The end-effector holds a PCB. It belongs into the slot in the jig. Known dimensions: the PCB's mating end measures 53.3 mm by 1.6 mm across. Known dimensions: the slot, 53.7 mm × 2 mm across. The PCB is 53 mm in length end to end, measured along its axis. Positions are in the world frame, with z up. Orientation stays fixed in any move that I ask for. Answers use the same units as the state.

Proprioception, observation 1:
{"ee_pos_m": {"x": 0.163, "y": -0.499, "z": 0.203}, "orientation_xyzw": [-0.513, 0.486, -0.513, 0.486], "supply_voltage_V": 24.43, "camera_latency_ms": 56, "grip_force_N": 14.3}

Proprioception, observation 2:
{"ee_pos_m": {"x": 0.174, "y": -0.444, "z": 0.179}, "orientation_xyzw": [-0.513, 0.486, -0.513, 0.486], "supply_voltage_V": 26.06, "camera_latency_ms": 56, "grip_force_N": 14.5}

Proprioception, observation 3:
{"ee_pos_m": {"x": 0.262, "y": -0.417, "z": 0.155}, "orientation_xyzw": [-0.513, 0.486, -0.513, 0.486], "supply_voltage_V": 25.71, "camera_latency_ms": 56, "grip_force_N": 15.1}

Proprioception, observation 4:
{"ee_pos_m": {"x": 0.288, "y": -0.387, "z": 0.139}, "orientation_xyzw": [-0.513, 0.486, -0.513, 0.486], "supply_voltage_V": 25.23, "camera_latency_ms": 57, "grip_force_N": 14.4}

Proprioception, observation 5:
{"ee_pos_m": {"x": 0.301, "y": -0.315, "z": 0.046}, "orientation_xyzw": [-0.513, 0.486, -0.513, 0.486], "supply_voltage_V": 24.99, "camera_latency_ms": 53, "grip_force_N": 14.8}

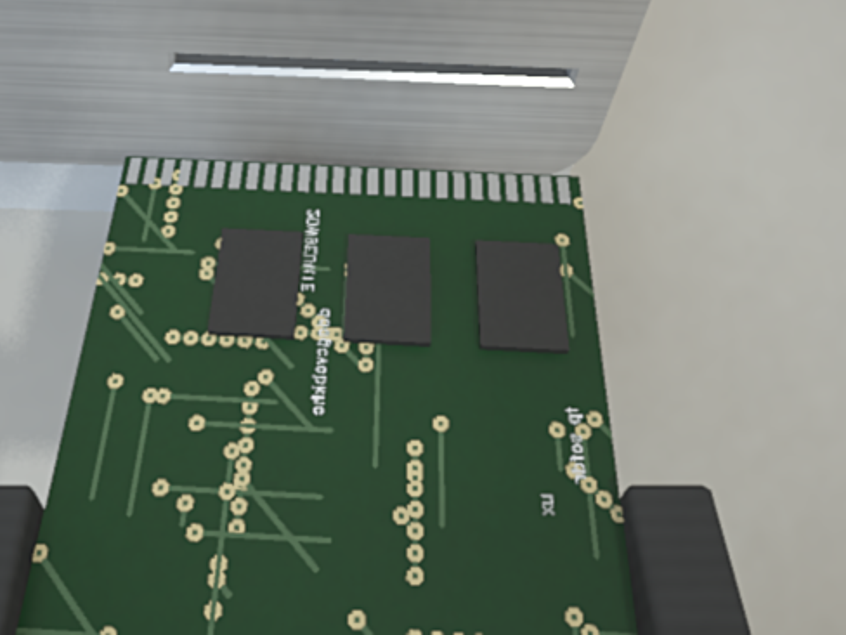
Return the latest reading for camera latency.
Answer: 53 ms
